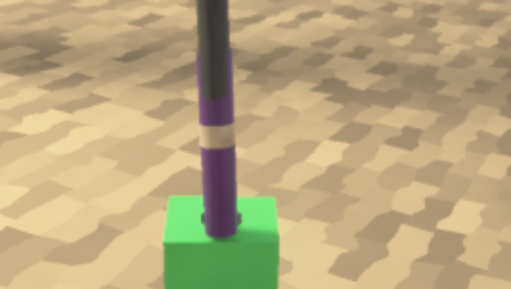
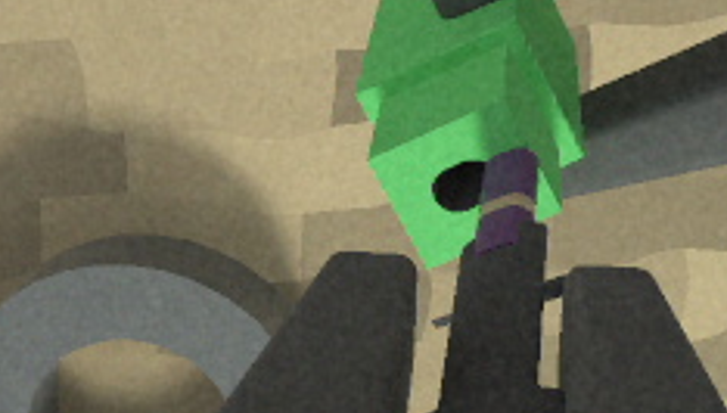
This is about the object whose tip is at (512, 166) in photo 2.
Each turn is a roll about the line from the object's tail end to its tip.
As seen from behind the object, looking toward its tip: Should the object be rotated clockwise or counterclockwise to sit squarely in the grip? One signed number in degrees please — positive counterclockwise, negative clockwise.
-26
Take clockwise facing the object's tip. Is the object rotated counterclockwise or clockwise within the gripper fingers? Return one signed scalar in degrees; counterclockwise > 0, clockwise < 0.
-26
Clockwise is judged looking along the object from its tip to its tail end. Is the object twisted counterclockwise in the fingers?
no
